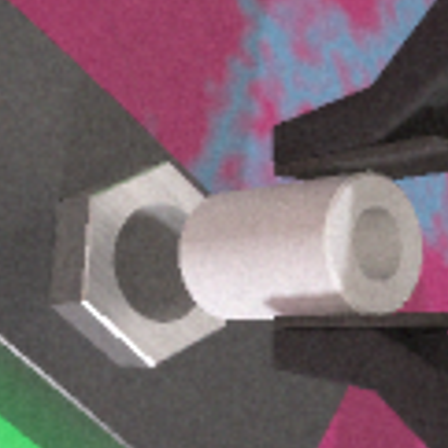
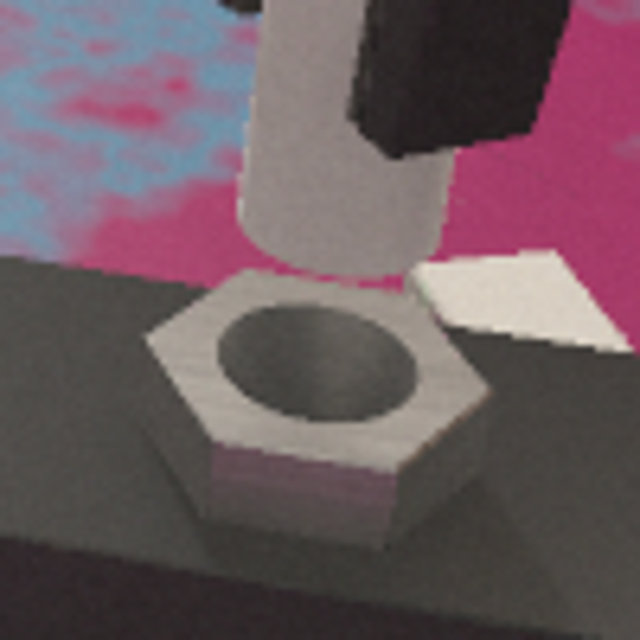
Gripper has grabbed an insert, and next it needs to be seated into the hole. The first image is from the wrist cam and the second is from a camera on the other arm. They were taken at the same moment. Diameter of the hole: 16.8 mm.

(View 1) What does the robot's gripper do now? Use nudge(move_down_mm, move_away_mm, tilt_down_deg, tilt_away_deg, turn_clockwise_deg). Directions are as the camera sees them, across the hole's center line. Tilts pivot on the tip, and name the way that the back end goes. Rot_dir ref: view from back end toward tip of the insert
nudge(0.0, -0.1, 0, 0, 0)
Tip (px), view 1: [228, 256]
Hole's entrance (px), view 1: [162, 262]
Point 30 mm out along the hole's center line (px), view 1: [311, 248]
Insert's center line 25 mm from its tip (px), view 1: [367, 244]
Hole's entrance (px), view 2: [317, 362]
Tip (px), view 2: [338, 221]
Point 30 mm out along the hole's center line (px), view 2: [364, 57]
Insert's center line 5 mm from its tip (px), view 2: [345, 170]
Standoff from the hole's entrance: 14.4 mm
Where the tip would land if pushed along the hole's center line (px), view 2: [316, 362]
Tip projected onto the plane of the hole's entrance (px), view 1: [163, 262]
